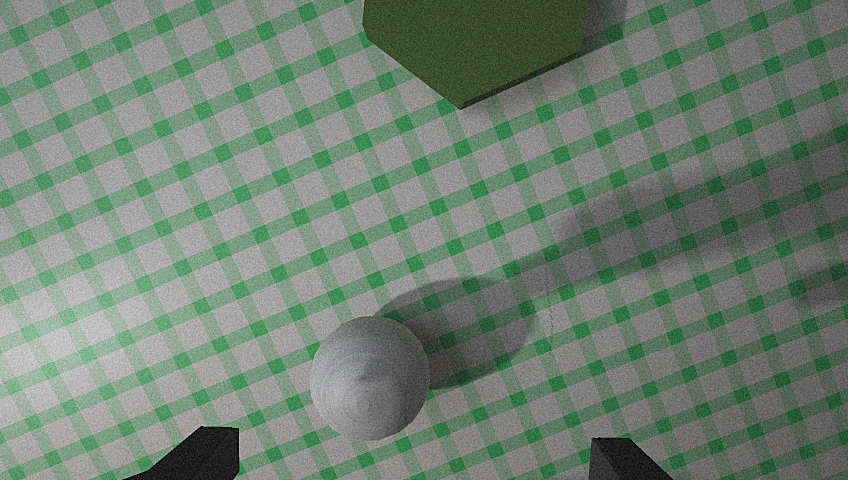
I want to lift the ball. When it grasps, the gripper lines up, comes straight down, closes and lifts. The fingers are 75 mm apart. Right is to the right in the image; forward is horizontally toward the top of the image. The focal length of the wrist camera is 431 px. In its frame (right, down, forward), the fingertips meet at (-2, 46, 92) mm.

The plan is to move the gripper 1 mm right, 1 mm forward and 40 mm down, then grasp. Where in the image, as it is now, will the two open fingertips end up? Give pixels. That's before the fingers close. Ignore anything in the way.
(297, 367) and (541, 374)

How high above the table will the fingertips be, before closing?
18 mm

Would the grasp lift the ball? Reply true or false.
true
